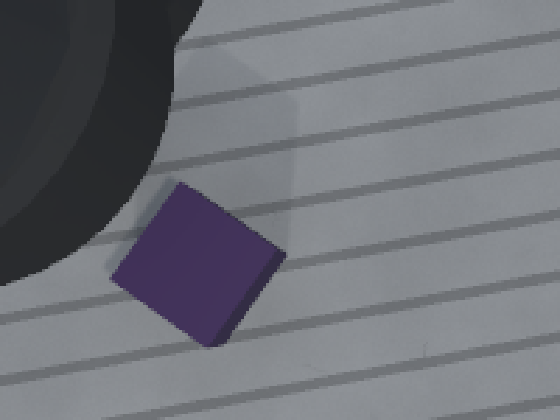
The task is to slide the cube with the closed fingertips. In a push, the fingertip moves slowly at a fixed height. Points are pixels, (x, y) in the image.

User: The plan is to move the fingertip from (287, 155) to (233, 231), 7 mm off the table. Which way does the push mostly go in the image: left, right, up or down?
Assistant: down

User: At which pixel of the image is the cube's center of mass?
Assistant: (202, 266)

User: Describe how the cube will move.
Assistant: It slides along with almost no turn.
